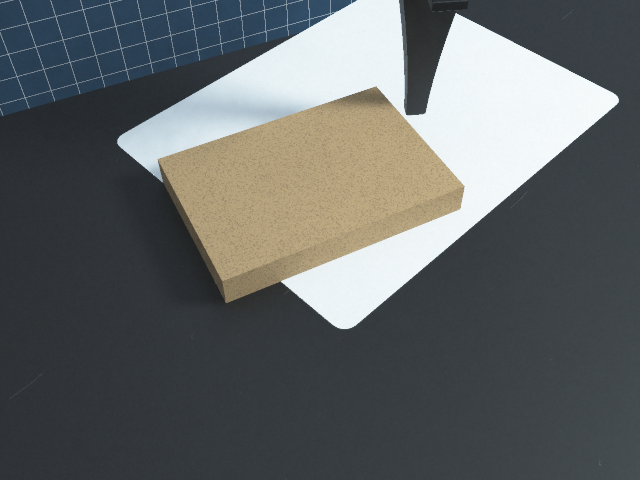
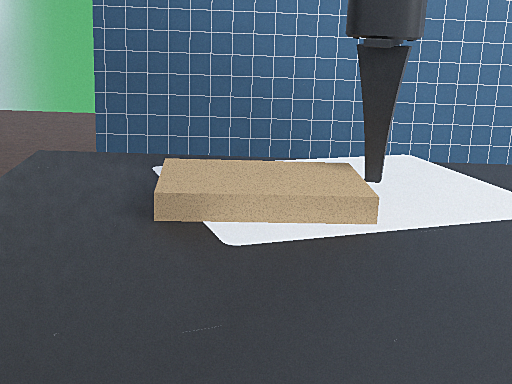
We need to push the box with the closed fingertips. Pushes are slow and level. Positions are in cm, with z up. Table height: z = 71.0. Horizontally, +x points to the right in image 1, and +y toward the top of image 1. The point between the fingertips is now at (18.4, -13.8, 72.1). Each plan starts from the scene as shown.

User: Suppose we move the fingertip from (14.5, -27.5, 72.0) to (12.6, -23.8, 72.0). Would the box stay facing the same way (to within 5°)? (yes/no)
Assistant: yes

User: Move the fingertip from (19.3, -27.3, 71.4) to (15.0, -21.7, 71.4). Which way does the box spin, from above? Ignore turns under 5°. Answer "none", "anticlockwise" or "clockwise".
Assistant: anticlockwise

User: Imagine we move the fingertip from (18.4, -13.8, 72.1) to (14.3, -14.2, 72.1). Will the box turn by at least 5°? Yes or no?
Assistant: Yes

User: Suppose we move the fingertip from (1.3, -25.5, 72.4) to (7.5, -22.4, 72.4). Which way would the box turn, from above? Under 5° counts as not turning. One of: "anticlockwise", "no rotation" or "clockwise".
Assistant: no rotation

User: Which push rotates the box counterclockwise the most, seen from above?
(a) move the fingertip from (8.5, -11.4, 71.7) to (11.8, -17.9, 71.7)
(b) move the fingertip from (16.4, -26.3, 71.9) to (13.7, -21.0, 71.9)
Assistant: (b)

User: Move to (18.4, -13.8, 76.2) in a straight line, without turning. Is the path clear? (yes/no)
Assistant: yes

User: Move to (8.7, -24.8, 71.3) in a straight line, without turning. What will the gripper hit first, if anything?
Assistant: The box

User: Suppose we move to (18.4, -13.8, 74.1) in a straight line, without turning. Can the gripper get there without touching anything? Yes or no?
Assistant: Yes
